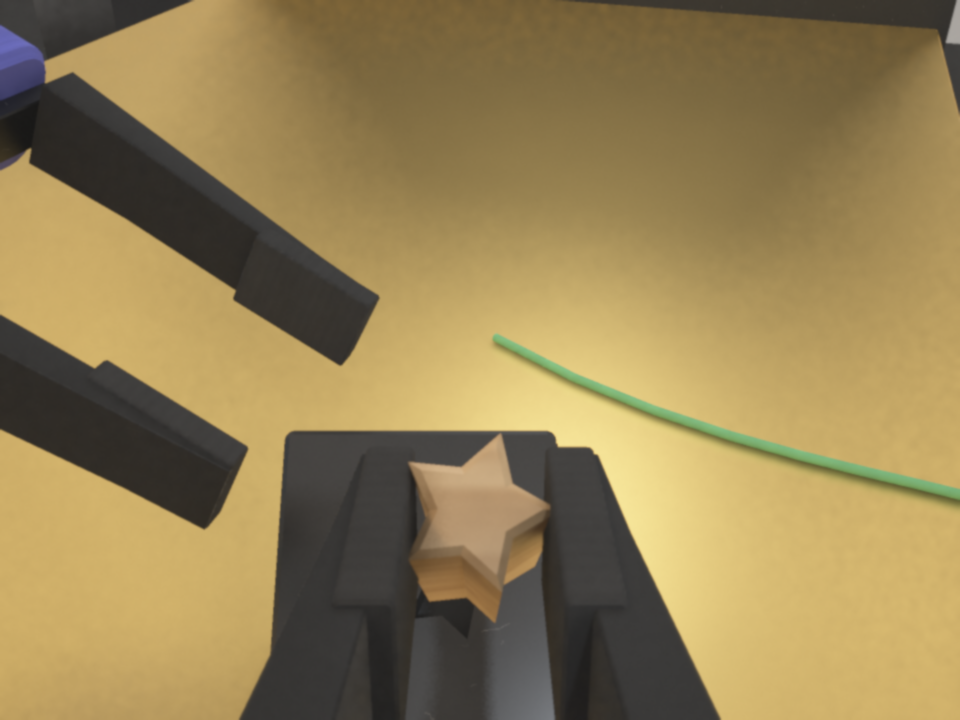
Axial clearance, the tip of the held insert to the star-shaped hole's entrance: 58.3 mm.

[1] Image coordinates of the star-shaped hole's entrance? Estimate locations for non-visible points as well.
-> [451, 587]
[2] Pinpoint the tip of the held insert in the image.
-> [476, 567]
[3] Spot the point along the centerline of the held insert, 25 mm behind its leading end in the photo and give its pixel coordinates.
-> [476, 550]
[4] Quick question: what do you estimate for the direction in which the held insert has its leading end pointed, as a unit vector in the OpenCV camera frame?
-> [0.00, 0.32, 0.95]
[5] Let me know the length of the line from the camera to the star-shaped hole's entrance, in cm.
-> 26.5 cm
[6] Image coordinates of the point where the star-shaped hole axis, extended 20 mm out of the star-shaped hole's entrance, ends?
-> [449, 579]
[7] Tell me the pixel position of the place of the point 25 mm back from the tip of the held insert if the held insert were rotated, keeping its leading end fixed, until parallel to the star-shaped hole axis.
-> [476, 550]
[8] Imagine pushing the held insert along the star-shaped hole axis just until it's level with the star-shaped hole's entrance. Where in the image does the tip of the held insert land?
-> [477, 593]
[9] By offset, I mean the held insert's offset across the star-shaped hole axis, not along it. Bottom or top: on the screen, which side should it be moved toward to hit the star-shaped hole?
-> top
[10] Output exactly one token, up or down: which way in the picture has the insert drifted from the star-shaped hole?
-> down
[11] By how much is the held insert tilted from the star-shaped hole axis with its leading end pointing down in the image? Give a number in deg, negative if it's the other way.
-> 0
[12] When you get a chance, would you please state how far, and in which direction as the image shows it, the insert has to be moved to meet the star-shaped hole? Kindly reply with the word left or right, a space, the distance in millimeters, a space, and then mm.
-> left 7 mm
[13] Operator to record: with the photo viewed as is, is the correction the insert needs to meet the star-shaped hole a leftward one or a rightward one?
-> Leftward
